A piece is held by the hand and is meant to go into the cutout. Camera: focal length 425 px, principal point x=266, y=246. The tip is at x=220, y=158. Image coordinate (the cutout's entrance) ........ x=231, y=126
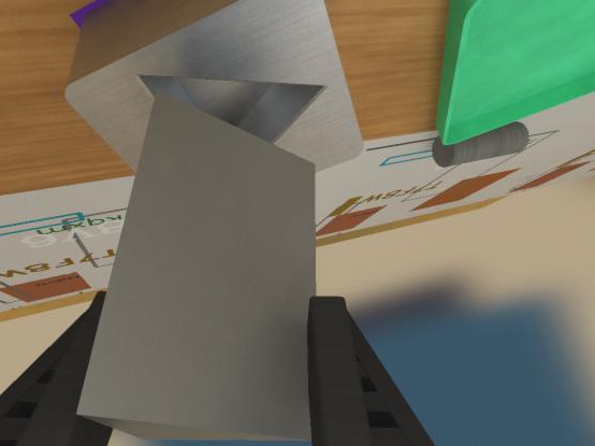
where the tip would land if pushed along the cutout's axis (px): x=216, y=112

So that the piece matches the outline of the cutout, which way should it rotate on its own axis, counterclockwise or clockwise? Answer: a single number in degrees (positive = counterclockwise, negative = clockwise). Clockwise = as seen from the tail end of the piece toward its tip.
24
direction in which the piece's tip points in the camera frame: [0.05, -0.87, 0.48]
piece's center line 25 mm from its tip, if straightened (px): x=227, y=238

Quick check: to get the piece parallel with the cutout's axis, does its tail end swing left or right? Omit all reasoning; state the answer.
right

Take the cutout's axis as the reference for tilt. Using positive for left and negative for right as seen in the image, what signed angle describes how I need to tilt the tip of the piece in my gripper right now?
10°
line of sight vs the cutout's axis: 39°
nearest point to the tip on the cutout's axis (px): x=236, y=171

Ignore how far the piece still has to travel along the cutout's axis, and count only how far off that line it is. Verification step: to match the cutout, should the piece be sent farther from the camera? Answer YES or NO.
YES

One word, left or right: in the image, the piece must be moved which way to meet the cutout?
right

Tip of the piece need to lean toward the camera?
No

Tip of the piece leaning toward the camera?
Yes
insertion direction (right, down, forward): [-0.12, -0.81, 0.58]
